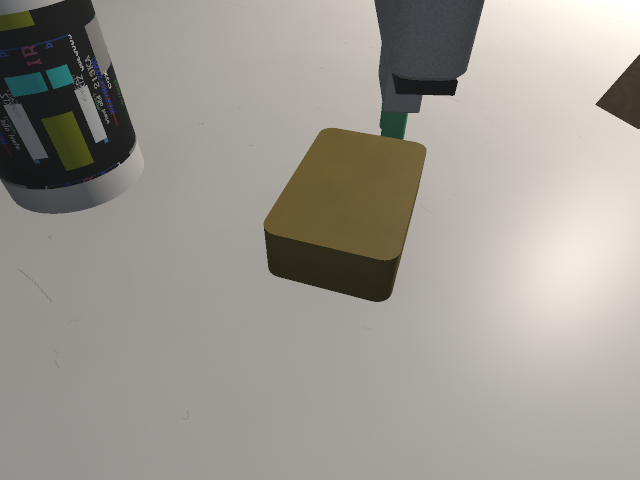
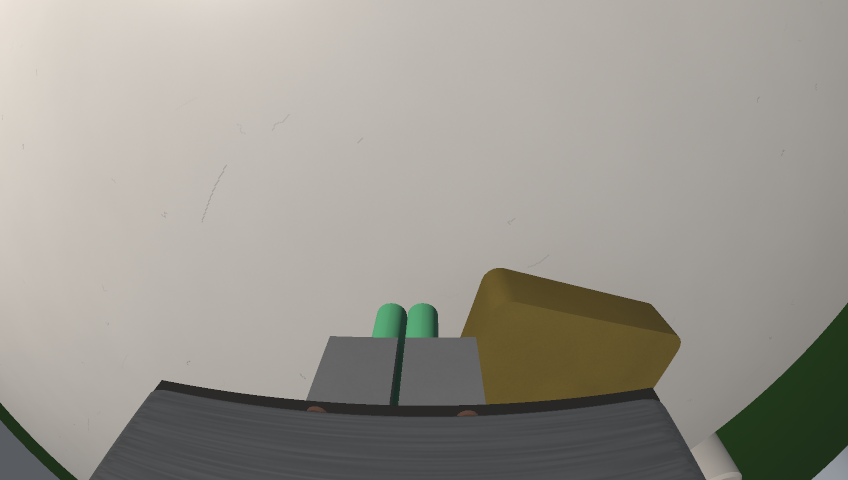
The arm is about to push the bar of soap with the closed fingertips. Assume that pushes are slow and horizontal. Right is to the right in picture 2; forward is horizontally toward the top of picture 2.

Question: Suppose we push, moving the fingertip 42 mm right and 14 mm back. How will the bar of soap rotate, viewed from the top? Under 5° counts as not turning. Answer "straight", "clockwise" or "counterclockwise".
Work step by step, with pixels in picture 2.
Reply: The push goes from (407, 317) to (517, 348).
In picture 2, it goes mostly right.
The center of mass is at (565, 358).
The push's line passes through the center of mass.
Pushing right, through the center of mass, slides it with almost no turn.
Answer: straight

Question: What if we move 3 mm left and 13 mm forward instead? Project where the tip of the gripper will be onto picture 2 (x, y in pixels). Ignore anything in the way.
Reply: (399, 286)

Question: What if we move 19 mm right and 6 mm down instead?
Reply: (459, 308)
